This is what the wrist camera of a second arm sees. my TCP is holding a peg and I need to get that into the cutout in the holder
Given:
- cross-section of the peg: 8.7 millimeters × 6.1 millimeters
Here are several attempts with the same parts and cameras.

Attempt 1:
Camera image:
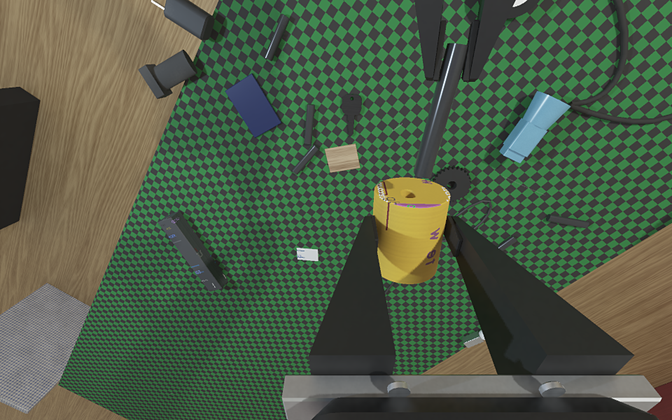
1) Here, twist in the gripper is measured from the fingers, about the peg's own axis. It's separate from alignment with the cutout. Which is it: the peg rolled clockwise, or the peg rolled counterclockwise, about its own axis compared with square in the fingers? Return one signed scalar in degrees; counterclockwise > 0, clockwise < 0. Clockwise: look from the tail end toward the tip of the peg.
+13
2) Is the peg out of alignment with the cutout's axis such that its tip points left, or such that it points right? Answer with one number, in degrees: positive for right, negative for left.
-8
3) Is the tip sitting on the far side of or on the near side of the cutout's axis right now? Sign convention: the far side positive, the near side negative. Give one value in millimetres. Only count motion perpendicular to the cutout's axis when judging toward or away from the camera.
-7.1
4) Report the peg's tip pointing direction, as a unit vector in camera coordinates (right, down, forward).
[-0.14, 0.88, 0.45]

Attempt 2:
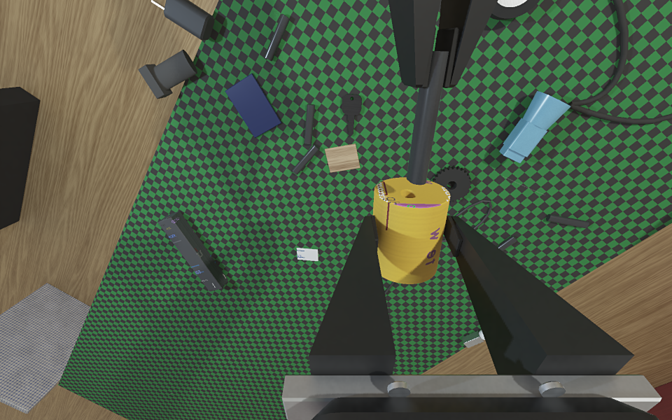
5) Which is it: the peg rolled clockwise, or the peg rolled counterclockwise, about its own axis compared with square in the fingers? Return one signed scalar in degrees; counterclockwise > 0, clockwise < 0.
-2
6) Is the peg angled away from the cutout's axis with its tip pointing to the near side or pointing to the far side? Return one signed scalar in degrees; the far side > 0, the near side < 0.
0
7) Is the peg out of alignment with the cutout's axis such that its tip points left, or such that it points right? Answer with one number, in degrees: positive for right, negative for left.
-2
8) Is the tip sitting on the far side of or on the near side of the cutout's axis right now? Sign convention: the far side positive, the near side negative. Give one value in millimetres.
-8.4
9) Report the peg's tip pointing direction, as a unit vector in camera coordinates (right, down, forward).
[-0.03, 0.89, 0.46]

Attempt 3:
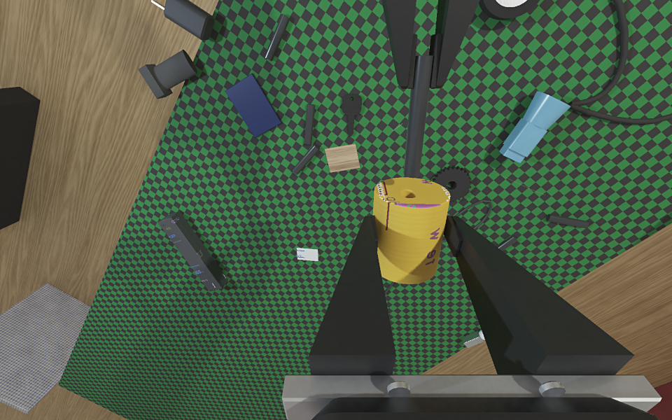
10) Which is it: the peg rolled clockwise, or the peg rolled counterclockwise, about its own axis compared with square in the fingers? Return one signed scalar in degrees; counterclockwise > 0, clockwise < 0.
0
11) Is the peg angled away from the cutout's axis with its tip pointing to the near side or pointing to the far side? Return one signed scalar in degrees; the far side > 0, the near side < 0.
+1
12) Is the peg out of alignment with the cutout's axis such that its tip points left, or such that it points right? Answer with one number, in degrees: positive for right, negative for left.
+1
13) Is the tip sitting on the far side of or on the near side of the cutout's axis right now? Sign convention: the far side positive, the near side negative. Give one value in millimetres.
+1.5
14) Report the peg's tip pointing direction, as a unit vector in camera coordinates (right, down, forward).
[0.01, 0.88, 0.47]

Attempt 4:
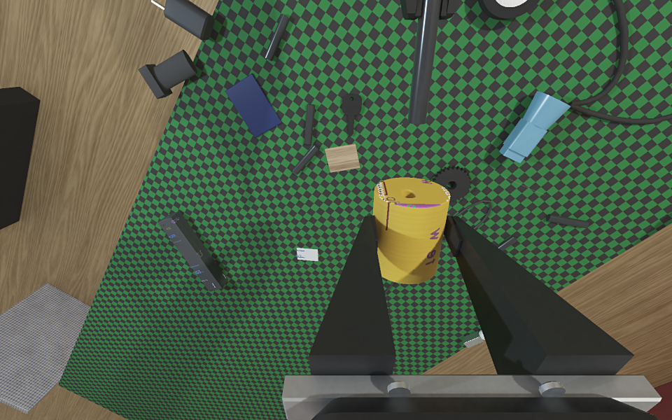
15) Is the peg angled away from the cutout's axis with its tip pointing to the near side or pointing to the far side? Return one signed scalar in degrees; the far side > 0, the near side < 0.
0
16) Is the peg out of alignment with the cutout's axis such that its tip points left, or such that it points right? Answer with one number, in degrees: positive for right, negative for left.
0
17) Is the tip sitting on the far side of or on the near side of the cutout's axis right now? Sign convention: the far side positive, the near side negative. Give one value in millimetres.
0.0
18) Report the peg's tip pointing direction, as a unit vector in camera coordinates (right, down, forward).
[0.00, 0.89, 0.45]

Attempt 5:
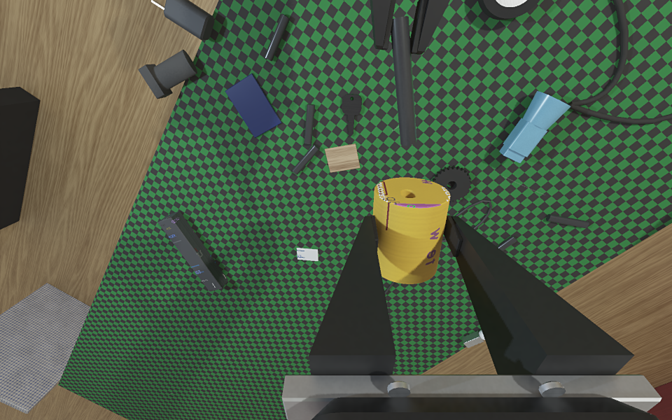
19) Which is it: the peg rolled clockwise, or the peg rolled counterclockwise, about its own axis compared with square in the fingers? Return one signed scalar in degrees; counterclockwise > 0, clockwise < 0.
-17
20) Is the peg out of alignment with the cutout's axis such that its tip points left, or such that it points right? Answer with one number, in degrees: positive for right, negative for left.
+10
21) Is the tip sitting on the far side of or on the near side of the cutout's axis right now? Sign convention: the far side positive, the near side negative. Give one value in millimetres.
+5.5
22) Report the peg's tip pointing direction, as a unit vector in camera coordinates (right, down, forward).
[0.17, 0.89, 0.43]
